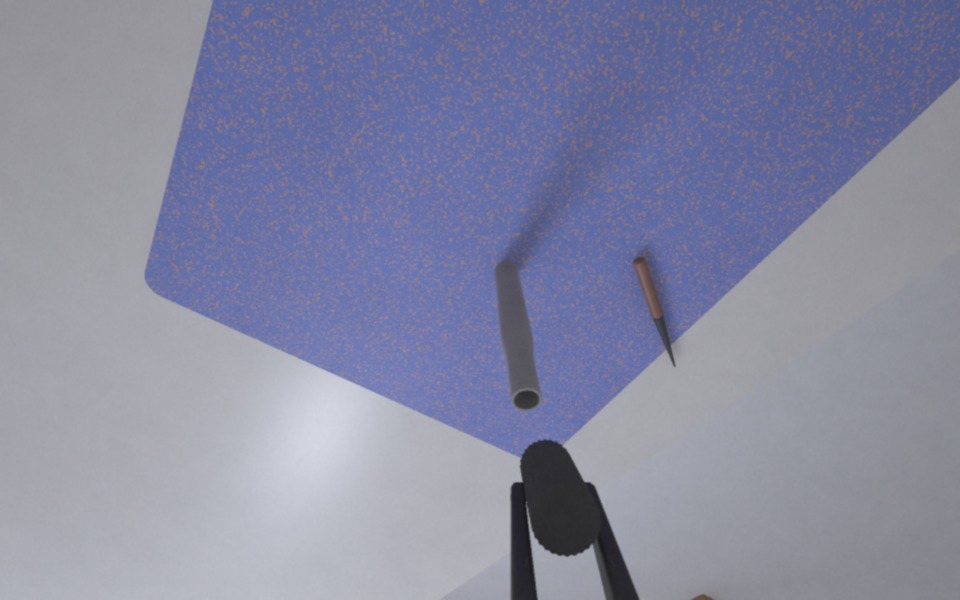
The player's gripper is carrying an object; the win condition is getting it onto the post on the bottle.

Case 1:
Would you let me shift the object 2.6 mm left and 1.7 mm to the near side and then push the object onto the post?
No. Swing the object's tail end 4 deg left and 29 deg to the far side, pivoting on its leading end. Then make that move, and slide it straight on.
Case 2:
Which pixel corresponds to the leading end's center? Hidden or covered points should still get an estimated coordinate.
(546, 465)
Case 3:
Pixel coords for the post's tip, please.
(526, 400)
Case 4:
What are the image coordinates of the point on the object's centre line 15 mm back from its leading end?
(554, 490)
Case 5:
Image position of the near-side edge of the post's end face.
(524, 388)
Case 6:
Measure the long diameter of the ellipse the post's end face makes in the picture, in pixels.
31
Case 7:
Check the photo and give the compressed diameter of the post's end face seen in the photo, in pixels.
23
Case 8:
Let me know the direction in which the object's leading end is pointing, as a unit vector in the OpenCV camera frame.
[0.02, 0.01, 1.00]
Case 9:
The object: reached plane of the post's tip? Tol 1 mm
no
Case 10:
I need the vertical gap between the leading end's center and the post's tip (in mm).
26.3
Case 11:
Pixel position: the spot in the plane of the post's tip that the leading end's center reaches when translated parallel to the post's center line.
(534, 402)
